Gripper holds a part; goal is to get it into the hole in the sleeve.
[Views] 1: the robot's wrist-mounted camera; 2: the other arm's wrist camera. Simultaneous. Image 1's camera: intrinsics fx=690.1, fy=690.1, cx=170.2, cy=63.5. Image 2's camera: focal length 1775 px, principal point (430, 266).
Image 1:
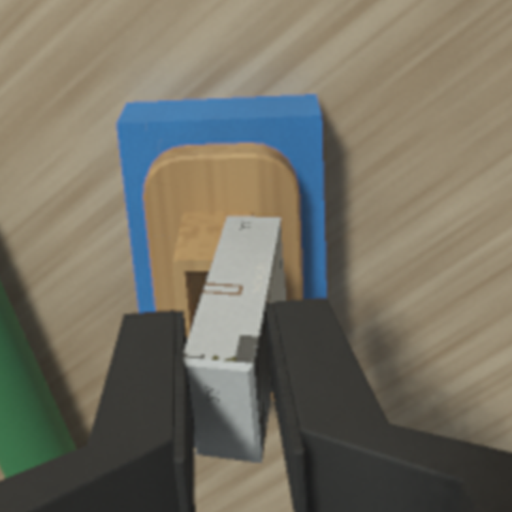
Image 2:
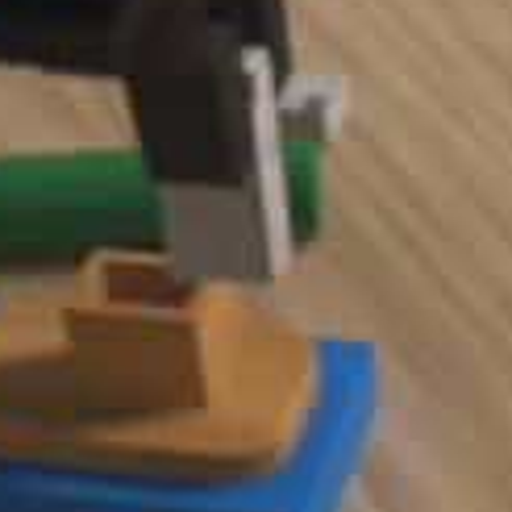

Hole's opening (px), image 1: (216, 311)
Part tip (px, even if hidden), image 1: (257, 255)
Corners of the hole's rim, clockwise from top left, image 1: (184, 270), (242, 270), (247, 349), (192, 349)
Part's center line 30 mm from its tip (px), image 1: (225, 399)
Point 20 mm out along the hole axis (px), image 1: (210, 391)
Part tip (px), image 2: (232, 270)
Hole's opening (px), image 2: (143, 284)
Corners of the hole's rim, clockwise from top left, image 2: (102, 259), (208, 268), (185, 310), (76, 299)
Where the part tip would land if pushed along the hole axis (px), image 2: (241, 329)
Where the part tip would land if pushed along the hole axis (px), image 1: (257, 222)
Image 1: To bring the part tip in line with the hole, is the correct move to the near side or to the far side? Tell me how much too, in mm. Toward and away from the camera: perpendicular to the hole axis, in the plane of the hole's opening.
Far side, 19.3 mm
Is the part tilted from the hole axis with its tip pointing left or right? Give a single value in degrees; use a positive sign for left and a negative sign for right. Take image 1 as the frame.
-8
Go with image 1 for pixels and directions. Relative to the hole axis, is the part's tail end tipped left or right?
Left
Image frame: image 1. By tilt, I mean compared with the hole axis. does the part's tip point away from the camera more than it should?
no
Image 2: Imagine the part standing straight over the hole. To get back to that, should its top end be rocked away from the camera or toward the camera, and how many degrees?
Toward the camera, 8 degrees.
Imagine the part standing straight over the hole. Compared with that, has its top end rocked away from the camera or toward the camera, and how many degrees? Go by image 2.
Away from the camera, 8 degrees.
